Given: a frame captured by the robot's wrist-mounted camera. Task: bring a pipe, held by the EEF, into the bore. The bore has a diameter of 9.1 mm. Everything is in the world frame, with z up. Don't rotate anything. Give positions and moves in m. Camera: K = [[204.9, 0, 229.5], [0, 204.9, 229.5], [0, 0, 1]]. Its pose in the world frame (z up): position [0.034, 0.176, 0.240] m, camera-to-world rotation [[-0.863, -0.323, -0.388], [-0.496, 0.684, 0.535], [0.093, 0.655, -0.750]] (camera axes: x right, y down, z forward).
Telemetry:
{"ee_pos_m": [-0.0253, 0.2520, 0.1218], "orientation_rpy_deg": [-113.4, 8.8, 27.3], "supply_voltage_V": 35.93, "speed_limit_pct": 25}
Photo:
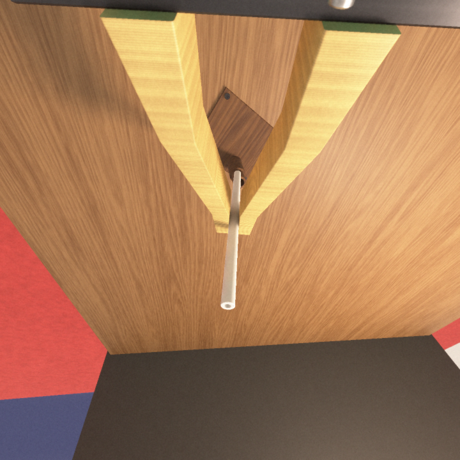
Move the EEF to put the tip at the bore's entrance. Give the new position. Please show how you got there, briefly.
Now at [-0.0253, 0.2520, 0.1218]
Move by [-0.0074, 0.0077, -0.0007]
x: -0.0253 - 0.0074 = -0.0327
y: 0.2520 + 0.0077 = 0.2597
z: 0.1218 - 0.0007 = 0.1211
Answer: [-0.0327, 0.2597, 0.1211]
